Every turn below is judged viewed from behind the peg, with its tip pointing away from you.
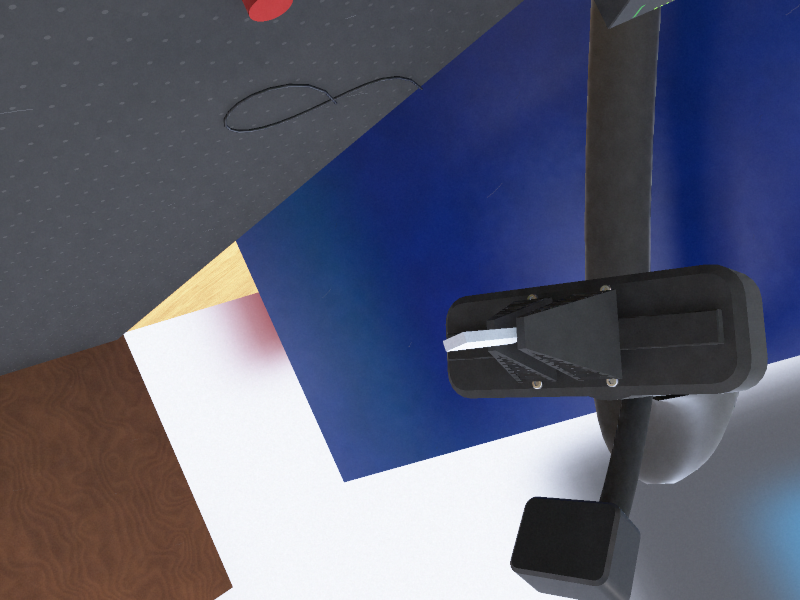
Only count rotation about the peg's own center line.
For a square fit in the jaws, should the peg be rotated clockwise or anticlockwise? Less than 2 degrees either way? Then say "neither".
anticlockwise
